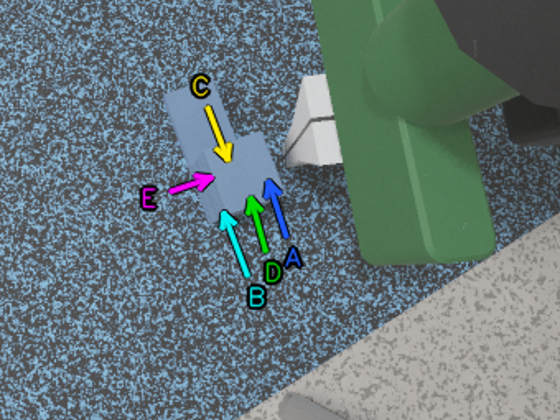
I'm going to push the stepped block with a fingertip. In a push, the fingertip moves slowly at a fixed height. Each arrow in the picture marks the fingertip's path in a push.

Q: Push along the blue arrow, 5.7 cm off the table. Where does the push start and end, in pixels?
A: From [286, 236] to [268, 182]

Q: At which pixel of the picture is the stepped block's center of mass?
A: [226, 170]

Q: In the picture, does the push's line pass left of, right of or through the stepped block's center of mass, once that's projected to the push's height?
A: Right of it

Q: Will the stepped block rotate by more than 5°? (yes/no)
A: yes
